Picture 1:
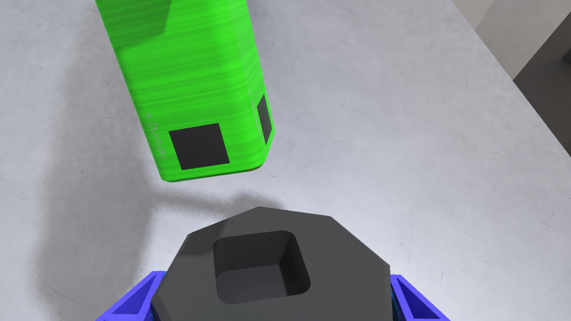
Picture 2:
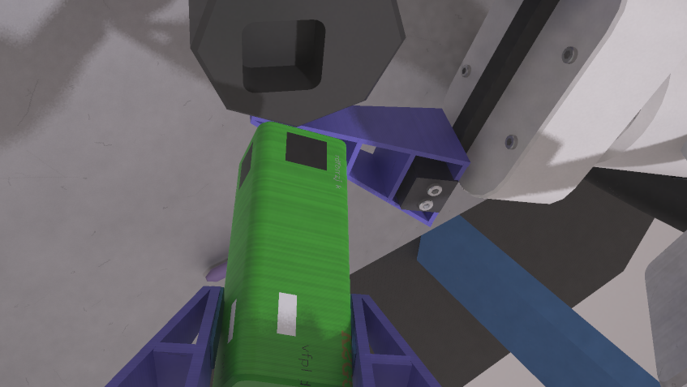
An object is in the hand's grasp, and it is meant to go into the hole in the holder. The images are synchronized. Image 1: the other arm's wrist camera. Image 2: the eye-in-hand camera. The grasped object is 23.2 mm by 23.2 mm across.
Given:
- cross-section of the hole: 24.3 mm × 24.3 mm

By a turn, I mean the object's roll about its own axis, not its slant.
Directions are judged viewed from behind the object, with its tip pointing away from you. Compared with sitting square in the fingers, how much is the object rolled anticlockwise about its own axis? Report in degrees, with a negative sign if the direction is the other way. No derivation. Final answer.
-18
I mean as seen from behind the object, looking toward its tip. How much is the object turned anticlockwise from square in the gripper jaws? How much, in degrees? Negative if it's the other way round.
-18
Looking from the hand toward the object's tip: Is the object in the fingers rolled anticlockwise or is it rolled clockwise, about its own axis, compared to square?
clockwise
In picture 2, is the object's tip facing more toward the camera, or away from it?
away
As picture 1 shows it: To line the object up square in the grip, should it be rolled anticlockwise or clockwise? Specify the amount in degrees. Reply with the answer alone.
anticlockwise, 18 deg
